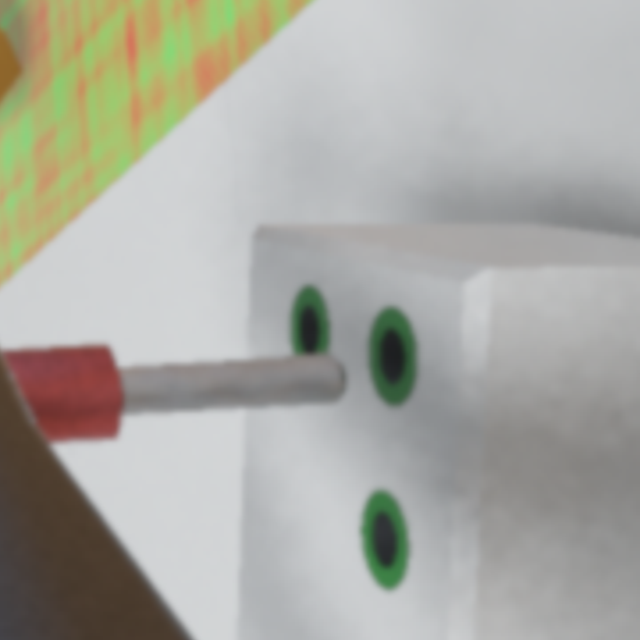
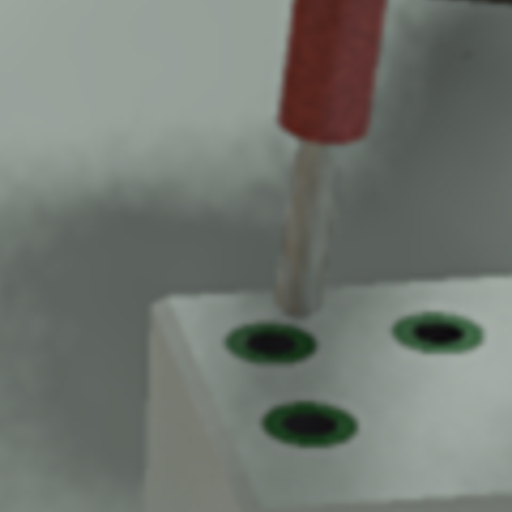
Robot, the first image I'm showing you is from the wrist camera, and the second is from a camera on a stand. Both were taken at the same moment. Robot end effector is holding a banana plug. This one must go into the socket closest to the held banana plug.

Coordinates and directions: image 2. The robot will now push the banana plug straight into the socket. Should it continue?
No. Tilt the banana plug's rear end 5° left and 2° to the far side, pivoting on its tip. Shift the banana plug 2 mm left. Then guide it straight in.
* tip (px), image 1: x=339, y=378
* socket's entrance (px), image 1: x=392, y=356
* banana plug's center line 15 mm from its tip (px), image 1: x=147, y=389
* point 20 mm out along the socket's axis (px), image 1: x=138, y=356
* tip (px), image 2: x=296, y=309
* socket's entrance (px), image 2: x=270, y=344
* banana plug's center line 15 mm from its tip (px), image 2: x=318, y=154
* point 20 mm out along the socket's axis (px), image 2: x=280, y=133
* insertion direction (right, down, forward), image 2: [0.02, 0.91, 0.42]
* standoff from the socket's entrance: 4 mm
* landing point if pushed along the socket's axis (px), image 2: x=295, y=347
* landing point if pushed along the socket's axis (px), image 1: x=385, y=378
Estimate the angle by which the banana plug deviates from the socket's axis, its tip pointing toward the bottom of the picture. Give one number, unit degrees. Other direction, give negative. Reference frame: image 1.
-3
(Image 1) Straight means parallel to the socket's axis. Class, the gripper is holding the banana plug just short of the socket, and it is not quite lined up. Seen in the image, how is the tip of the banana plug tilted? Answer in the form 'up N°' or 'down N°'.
up 3°
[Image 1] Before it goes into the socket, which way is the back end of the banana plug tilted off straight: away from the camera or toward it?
The back end is tilted 4° away from the camera.
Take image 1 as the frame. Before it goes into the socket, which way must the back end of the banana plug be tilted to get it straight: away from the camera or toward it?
The back end must be tilted 4° toward the camera.
